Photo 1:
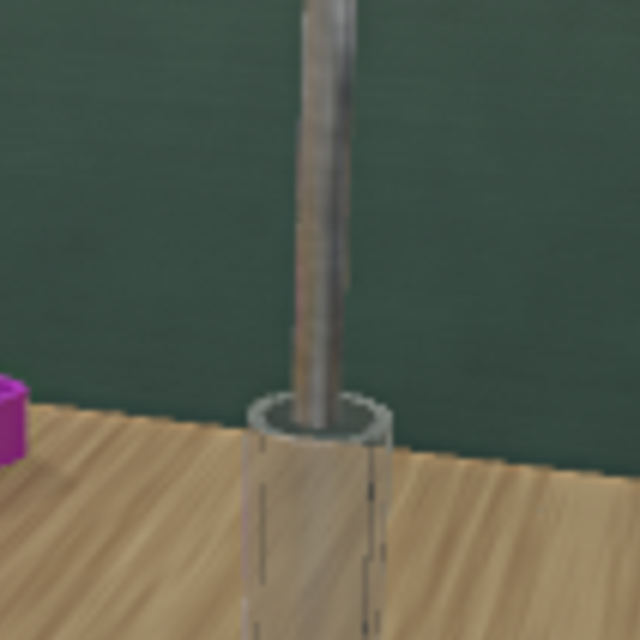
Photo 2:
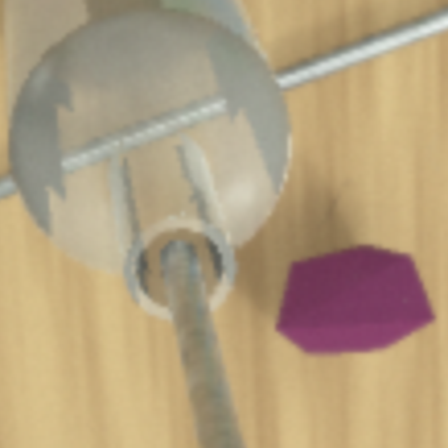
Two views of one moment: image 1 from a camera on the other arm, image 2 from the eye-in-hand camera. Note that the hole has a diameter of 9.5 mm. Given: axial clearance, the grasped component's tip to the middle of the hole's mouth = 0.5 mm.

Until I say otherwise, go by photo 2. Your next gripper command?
It's lined up and straight, so guide it straight in.
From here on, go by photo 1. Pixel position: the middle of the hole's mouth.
[319, 416]
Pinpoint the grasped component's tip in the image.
[316, 417]
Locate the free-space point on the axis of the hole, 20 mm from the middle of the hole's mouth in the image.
[326, 184]
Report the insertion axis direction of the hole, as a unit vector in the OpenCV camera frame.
[-0.02, 0.95, 0.32]
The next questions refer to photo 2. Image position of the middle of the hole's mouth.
[180, 269]
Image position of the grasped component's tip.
[178, 257]
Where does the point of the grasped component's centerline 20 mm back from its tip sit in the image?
[195, 333]
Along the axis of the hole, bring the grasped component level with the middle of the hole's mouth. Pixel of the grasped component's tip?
[178, 255]
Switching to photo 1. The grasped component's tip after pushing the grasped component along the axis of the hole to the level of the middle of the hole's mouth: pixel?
[316, 424]
